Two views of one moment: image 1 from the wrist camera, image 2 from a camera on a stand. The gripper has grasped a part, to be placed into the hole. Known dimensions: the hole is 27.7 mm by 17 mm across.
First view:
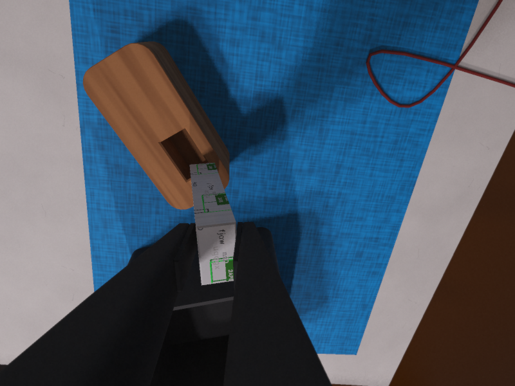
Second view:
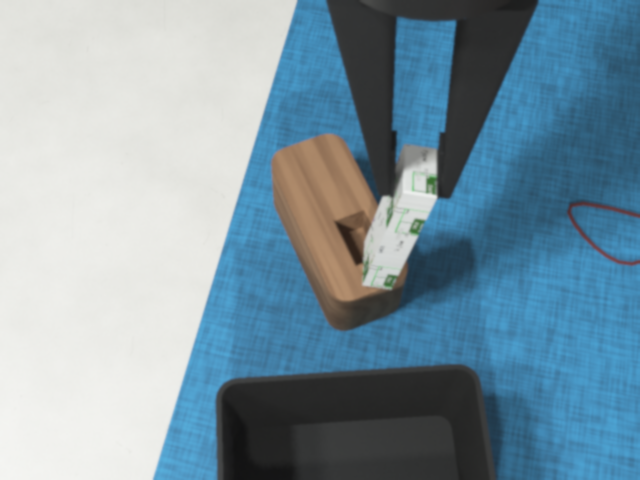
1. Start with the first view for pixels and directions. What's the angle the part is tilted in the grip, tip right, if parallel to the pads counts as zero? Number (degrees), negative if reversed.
-12
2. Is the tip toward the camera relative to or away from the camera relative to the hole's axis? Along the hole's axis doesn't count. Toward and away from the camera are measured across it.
away
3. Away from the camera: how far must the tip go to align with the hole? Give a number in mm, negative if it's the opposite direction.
-13.3
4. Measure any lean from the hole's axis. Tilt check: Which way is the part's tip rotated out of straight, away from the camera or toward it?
The tip is rotated 7° away from the camera.
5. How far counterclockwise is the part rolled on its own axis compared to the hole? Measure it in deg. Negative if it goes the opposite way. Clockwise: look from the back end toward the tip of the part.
-28
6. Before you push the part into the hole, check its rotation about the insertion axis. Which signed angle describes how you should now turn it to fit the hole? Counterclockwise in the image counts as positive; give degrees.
+28°
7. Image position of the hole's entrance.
(185, 155)
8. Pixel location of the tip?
(203, 183)
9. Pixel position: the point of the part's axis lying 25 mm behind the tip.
(206, 198)
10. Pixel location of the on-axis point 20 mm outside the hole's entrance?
(181, 167)
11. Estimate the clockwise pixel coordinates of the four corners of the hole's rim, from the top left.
(160, 142), (184, 128), (210, 167), (186, 180)
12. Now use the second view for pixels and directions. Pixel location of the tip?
(377, 265)
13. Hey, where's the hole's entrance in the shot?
(360, 236)
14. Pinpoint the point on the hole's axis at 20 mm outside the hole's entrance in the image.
(362, 218)
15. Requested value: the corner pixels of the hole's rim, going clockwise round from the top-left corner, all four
(334, 220), (364, 209), (386, 252), (356, 264)
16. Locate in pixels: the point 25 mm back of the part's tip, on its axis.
(388, 241)
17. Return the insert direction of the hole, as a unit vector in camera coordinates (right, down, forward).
[-0.01, 0.45, 0.89]
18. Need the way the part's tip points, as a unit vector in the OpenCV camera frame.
[-0.16, 0.50, 0.85]
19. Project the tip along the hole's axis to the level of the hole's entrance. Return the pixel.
(377, 268)
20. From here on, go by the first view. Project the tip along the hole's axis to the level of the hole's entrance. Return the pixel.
(204, 181)
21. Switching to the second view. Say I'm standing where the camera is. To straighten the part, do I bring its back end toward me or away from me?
Toward
